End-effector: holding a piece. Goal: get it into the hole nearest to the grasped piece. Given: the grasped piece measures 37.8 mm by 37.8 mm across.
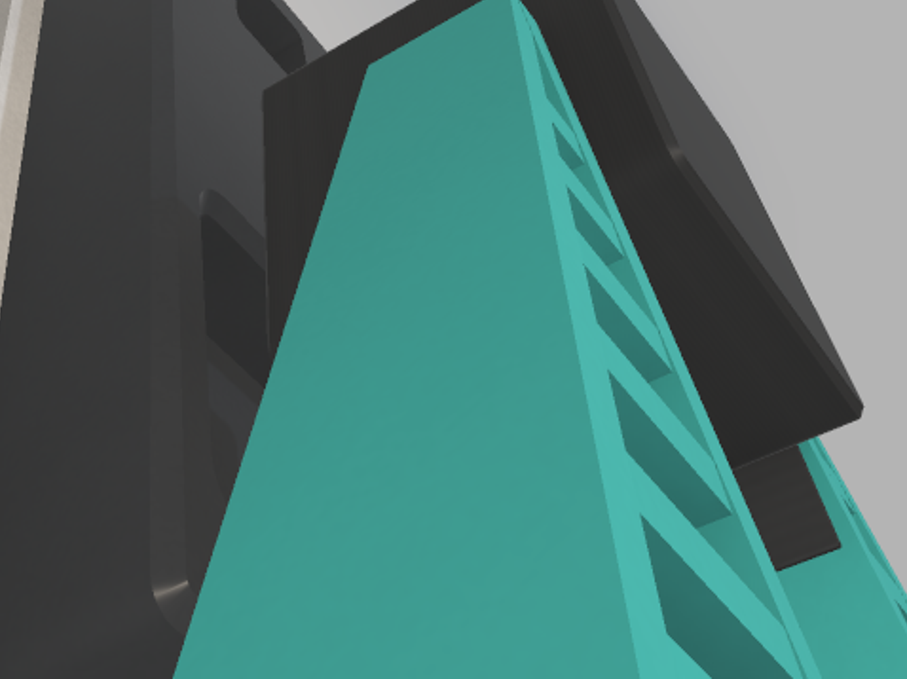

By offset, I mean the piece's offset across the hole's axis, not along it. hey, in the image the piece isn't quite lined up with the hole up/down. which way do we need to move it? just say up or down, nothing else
down

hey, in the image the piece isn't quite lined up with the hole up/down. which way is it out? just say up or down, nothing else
up

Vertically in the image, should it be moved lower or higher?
Lower

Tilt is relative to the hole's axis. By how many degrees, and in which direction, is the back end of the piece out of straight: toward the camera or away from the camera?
3.1°, toward the camera

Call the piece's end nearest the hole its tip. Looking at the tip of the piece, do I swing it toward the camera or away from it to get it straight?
Toward

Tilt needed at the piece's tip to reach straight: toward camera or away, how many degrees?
Toward, 3.1°

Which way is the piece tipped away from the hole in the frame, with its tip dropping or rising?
rising

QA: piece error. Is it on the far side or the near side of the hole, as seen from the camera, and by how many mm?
Near side, 7.7 mm
